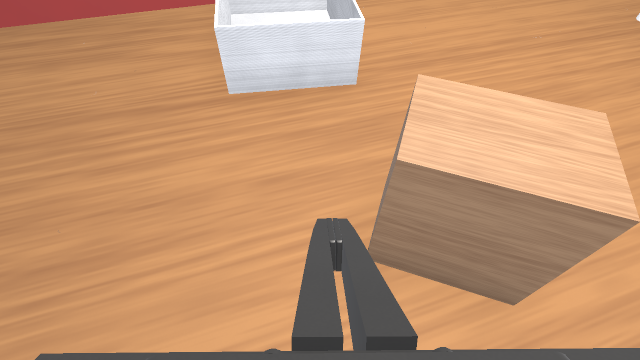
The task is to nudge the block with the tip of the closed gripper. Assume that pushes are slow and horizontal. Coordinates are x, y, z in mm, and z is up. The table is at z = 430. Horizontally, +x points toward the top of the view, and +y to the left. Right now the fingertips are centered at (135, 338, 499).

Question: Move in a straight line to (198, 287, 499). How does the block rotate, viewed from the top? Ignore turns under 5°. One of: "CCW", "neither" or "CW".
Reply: CW
